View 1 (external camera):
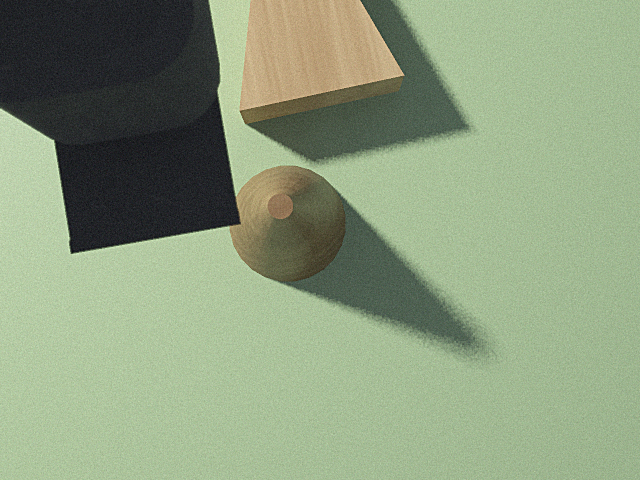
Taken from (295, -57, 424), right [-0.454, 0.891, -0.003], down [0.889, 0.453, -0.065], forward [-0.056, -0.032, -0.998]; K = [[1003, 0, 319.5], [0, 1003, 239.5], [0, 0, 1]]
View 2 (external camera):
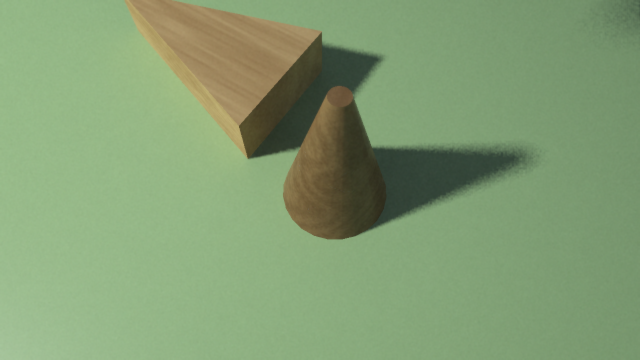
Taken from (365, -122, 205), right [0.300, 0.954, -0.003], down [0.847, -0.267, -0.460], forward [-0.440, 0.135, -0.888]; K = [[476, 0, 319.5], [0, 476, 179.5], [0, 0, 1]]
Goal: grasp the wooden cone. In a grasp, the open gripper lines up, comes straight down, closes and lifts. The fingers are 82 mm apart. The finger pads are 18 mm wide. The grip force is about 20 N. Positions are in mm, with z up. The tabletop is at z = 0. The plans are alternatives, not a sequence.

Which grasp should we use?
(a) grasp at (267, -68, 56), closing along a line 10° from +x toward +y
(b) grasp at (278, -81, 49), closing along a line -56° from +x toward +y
(b)

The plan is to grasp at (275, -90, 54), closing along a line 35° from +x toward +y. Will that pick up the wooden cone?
Yes.

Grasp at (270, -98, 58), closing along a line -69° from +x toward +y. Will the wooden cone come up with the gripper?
Yes.

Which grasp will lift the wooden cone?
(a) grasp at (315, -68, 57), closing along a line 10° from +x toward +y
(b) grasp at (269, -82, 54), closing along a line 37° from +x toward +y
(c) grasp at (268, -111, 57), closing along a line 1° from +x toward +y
(b)

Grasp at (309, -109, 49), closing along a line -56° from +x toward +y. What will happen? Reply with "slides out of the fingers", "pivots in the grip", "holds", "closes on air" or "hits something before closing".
hits something before closing

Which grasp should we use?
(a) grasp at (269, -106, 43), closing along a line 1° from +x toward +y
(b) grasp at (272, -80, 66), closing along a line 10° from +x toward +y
(b)
